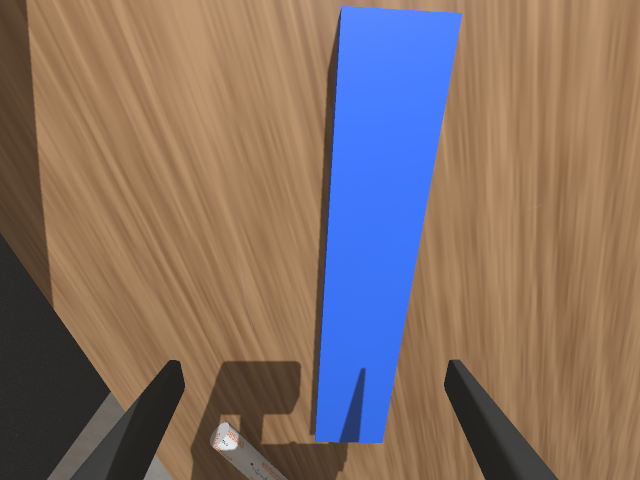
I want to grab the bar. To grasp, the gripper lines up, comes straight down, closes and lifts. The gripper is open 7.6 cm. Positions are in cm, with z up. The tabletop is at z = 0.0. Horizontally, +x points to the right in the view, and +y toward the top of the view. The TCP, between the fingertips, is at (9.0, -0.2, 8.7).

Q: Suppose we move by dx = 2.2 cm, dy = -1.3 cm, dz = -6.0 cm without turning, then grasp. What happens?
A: The fingers miss it, and close on air.

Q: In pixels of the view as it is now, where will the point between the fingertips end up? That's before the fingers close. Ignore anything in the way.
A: (362, 295)

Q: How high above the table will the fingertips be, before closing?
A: 2.7 cm

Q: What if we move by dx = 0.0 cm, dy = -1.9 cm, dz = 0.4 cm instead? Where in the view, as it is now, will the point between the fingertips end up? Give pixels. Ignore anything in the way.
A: (315, 431)

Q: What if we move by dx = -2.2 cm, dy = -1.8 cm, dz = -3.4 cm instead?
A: (261, 341)

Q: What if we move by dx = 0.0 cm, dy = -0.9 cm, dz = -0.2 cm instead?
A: (315, 391)

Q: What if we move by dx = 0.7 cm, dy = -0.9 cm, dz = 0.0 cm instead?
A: (339, 394)

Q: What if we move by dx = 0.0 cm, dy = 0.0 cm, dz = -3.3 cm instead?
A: (315, 305)

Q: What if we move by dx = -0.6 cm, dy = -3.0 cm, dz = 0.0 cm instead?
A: (298, 442)

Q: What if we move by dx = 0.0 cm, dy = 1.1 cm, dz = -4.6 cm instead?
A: (315, 265)
